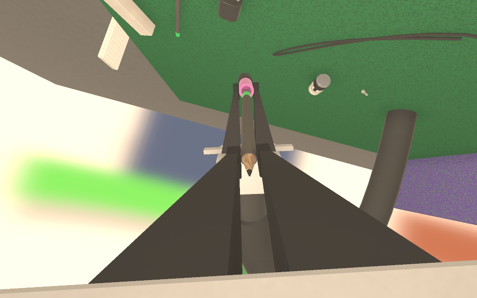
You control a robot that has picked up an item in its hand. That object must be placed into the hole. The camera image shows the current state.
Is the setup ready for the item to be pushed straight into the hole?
Not yet. Move the item 2 mm down in the image. Then push it straight in.
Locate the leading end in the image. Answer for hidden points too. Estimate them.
(246, 95)
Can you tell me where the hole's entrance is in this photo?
(246, 91)
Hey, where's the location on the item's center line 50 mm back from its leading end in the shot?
(247, 112)
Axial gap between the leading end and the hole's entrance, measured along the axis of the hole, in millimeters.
Can't tell exactly when looking along the axis: roughly 12 to 37 mm. A look from the side would settle it.
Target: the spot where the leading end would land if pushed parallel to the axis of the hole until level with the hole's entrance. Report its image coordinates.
(245, 89)
